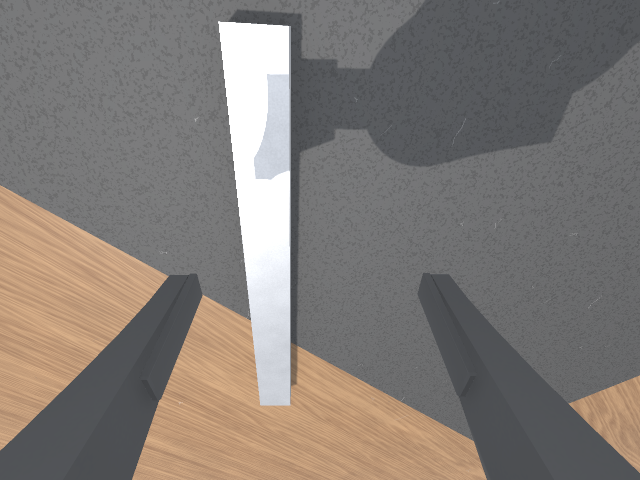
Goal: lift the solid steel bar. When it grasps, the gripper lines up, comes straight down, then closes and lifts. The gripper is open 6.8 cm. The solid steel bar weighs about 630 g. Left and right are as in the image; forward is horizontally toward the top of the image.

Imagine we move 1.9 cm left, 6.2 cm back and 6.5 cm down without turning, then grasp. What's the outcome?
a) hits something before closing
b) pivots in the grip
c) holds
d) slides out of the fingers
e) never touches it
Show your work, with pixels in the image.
Open fingertips: (222, 286) and (337, 285)
Their height above the table: 0.5 cm
Way in: clear.
The fingers overlap it by 0.9 cm from their tips.
Width at the pads: 2.3 cm
Once gripped, the pads press on it head-on.
Weight: about 630 g
Center of mass: (270, 283), 0.4 cm horizontally from the middle of where it's gripped
The pads can hold that.
Answer: c

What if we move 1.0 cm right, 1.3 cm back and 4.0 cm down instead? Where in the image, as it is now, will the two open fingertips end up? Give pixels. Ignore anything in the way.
(257, 242) and (411, 242)

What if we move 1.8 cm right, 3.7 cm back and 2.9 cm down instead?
(277, 298) and (426, 298)
